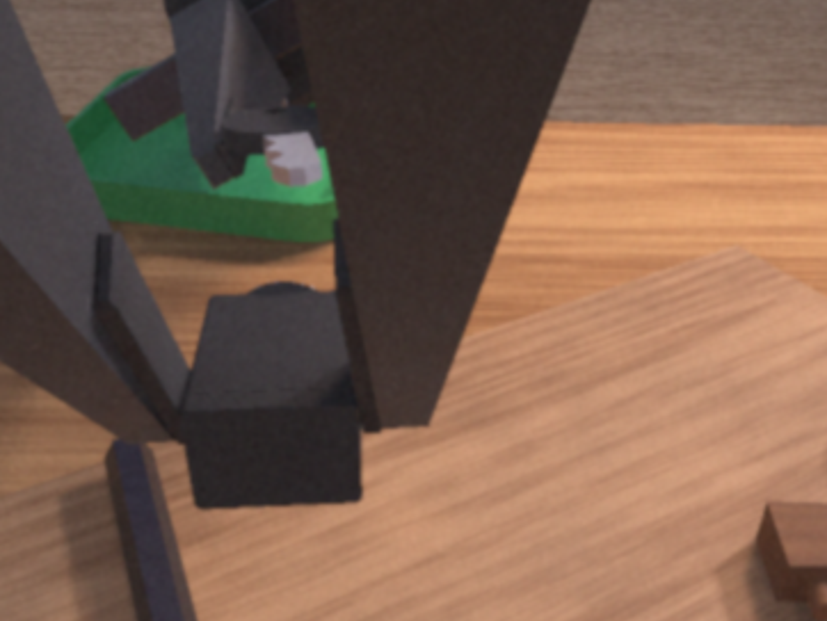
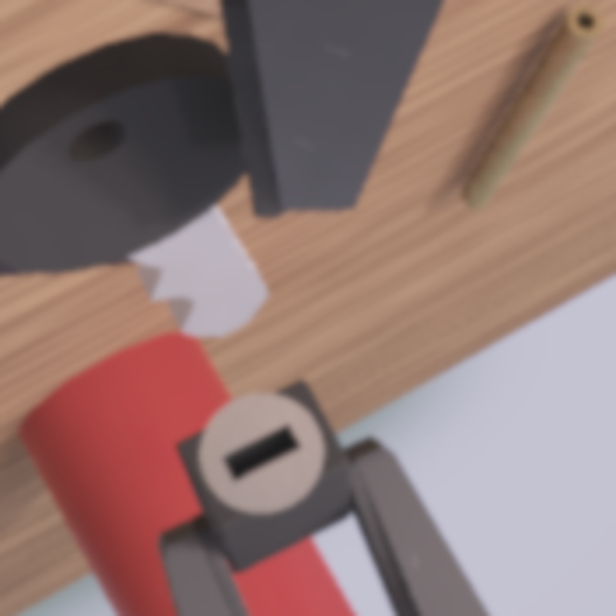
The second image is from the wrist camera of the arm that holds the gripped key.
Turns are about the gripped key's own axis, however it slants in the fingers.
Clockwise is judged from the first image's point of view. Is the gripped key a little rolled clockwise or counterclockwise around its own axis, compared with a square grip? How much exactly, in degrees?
Clockwise, 25.8°
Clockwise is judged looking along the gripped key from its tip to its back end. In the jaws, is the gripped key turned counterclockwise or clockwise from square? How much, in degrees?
Clockwise, 25.8°
